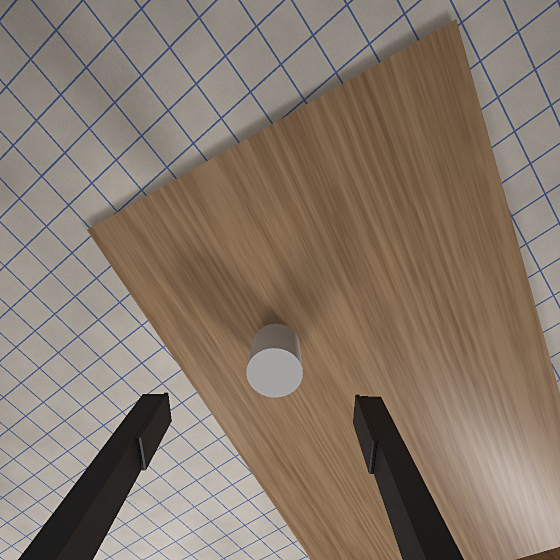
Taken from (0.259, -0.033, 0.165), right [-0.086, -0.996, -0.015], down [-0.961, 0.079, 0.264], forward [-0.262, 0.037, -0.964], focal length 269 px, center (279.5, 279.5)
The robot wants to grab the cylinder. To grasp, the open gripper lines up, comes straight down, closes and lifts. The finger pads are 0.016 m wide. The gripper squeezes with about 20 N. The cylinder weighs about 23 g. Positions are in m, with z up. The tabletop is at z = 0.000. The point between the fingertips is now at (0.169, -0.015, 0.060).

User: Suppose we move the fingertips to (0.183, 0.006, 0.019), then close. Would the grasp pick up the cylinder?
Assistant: No.

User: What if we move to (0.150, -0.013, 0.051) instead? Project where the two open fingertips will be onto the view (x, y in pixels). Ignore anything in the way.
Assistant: (180, 426) and (346, 428)

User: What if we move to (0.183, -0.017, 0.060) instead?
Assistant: (170, 380) and (359, 382)
